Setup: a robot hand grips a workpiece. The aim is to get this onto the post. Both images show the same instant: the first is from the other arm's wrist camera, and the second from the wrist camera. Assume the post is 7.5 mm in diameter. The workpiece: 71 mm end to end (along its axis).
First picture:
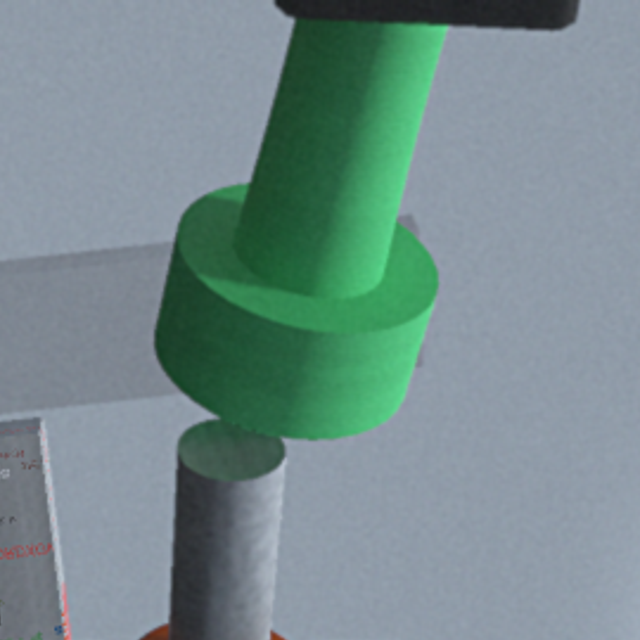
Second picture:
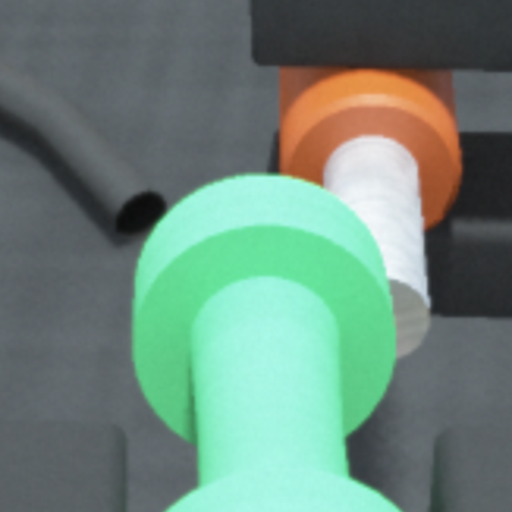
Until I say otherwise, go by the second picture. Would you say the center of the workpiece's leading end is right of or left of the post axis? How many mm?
8 mm left
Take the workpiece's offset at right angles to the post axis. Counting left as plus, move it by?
-8 mm
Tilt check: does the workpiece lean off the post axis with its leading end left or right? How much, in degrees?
2° left
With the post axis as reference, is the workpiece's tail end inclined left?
no
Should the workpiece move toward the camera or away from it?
away
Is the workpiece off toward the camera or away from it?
toward
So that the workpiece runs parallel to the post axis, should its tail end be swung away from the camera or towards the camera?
away
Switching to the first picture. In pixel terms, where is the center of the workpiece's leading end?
(279, 362)
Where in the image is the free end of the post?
(231, 448)
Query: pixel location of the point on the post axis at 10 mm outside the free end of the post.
(239, 324)
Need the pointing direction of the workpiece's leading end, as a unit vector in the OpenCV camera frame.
[-0.17, 0.74, 0.65]
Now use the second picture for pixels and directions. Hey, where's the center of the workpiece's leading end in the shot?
(261, 291)
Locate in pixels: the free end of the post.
(378, 320)
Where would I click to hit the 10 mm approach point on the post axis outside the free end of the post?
(382, 398)
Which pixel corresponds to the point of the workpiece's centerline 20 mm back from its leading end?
(269, 416)
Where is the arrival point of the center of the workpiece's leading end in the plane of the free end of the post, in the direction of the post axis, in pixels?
(261, 280)
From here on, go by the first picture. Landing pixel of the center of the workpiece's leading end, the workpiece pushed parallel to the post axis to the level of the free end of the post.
(277, 380)
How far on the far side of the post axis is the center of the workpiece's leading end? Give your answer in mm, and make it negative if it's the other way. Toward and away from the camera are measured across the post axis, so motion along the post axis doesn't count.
+9
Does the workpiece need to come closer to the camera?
Yes.
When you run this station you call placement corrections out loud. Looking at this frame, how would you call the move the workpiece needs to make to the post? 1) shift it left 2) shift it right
1
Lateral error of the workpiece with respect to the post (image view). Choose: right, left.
Right
